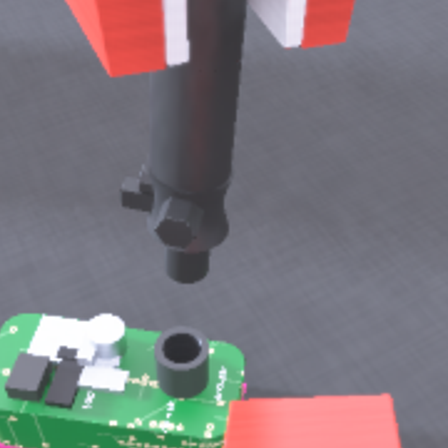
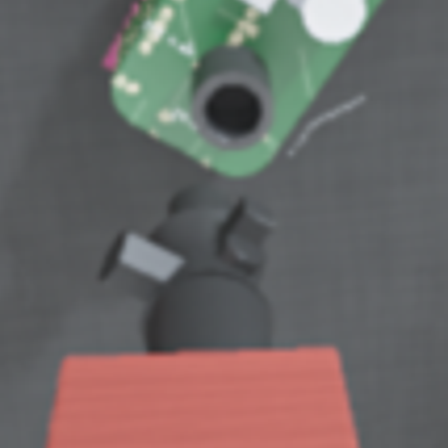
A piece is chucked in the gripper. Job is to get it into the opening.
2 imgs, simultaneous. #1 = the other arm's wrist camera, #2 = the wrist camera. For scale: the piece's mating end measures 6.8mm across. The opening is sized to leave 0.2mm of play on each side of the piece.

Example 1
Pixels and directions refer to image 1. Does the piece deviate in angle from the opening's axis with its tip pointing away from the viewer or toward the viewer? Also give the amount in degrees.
Toward, 2.5°
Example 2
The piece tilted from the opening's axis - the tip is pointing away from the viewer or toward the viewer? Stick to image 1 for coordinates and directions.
Toward
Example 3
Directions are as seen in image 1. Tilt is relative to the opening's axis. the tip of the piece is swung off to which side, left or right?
left
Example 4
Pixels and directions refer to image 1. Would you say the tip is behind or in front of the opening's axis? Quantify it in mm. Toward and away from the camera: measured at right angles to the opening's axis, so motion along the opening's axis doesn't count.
In front, 4.0 mm
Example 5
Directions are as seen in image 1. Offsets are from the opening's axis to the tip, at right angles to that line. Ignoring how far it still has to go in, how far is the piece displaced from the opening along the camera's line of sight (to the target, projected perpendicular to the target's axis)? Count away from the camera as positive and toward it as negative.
-4.0 mm
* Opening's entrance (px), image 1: (181, 347)
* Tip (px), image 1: (186, 268)
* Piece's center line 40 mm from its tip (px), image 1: (197, 17)
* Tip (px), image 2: (200, 211)
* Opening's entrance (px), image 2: (233, 112)
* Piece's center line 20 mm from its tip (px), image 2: (208, 329)
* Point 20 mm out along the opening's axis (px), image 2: (239, 185)
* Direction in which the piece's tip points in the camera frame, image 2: [-0.08, -0.60, 0.80]
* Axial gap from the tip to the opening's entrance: 26.2 mm
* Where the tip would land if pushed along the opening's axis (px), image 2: (198, 111)
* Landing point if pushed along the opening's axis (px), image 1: (189, 364)
